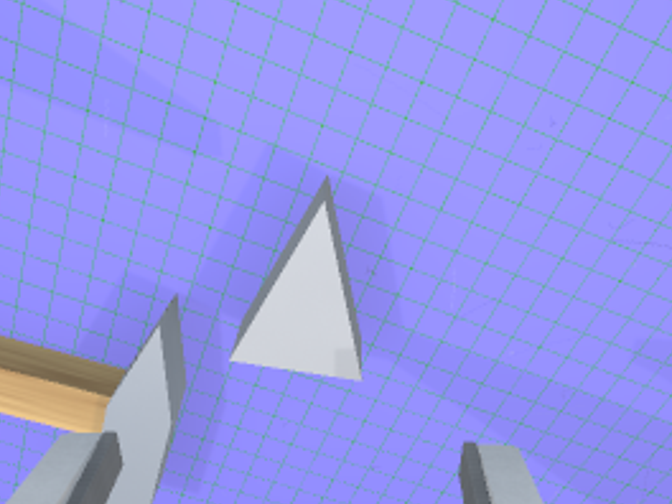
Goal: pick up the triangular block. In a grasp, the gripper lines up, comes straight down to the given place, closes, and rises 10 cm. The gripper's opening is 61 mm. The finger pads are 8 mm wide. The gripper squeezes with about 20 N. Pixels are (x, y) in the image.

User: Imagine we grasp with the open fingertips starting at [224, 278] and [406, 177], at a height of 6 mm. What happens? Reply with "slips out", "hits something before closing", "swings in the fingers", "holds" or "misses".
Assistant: holds
